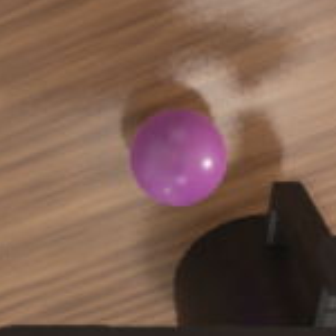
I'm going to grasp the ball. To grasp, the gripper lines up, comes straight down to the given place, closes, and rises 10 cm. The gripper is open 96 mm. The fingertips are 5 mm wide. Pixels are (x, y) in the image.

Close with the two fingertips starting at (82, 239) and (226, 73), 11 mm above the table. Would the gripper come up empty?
No.
